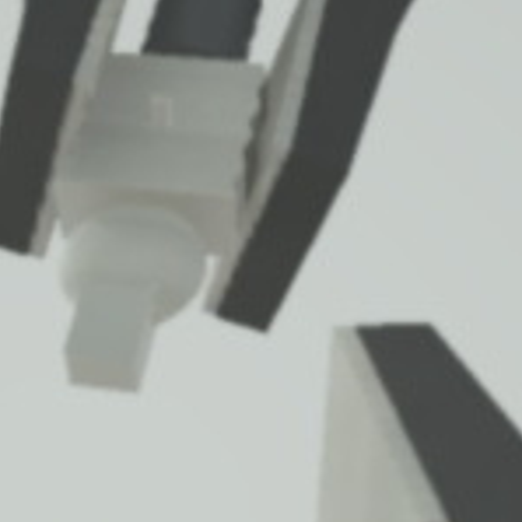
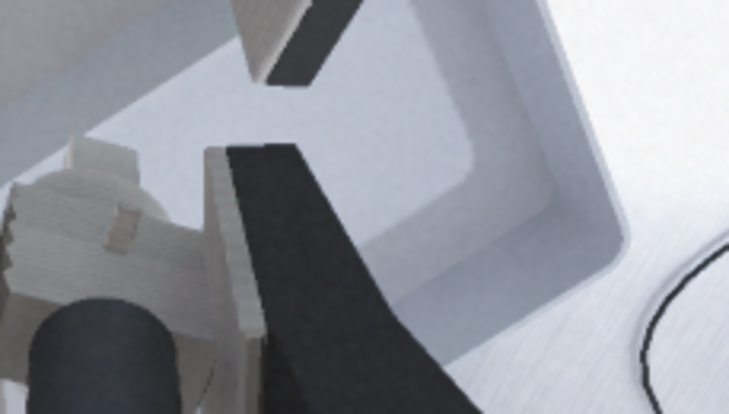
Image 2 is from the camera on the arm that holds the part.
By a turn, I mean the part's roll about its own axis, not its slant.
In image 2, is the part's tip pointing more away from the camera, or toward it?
away
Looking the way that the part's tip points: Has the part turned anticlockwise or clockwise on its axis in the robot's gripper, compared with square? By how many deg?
18 degrees clockwise
